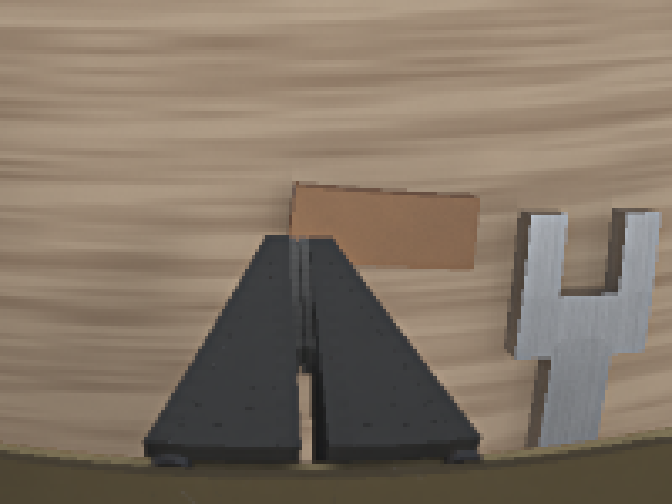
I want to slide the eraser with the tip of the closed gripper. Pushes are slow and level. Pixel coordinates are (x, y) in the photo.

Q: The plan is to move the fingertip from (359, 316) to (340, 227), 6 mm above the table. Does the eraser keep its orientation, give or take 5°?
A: No.
